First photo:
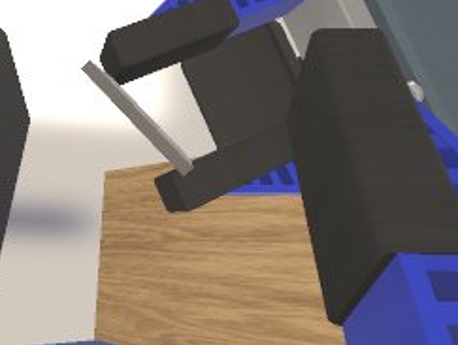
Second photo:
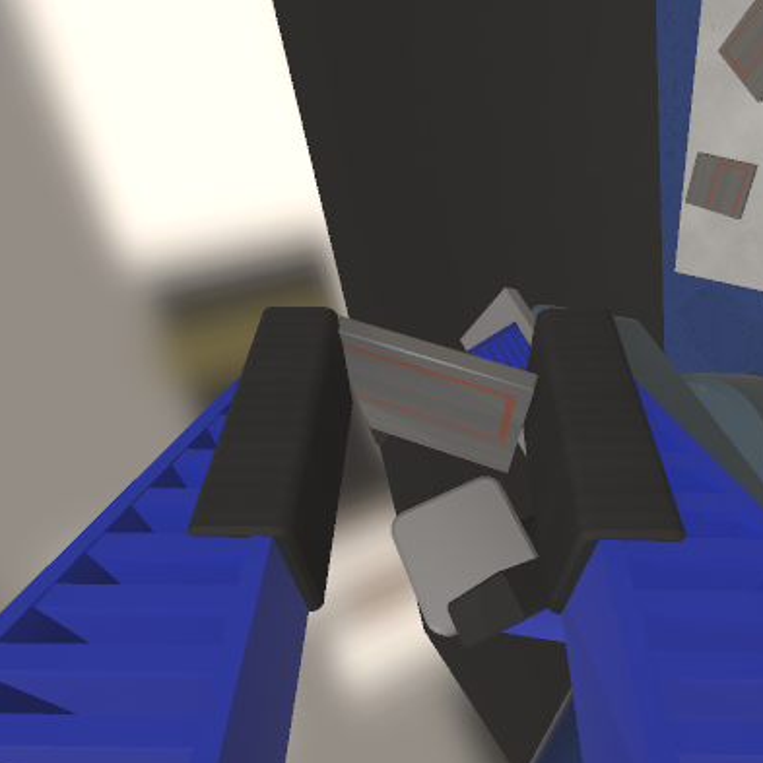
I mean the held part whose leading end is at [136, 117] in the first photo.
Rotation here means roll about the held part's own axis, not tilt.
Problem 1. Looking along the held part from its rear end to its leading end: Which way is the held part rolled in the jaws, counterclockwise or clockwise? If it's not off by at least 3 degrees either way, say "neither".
Clockwise
